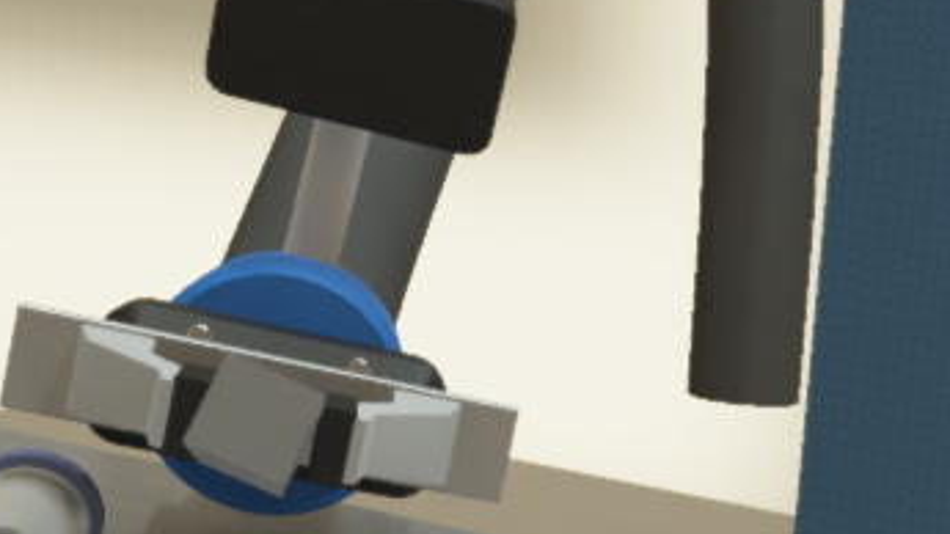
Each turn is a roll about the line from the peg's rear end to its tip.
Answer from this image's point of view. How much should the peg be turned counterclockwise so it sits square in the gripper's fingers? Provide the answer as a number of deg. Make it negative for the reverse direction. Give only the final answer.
14
